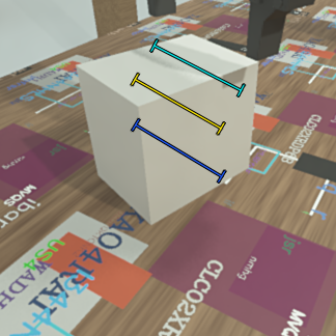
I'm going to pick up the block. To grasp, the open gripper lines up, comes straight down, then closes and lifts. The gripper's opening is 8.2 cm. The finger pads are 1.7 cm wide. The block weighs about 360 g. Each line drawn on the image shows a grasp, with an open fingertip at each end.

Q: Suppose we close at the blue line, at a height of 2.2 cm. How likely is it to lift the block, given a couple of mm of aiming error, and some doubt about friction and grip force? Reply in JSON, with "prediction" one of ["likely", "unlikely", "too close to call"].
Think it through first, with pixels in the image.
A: Open fingertips: [135, 124] and [221, 176]
Way in: clear.
The fingers overlap it by 5.7 cm from their tips.
Width at the pads: 6.6 cm
Once gripped, the pads press on it about 10° from head-on.
Weight: about 360 g
Center of mass: [172, 122], 0.2 cm horizontally from the middle of where it's gripped
The pads can hold that.
Answer: {"prediction": "likely"}
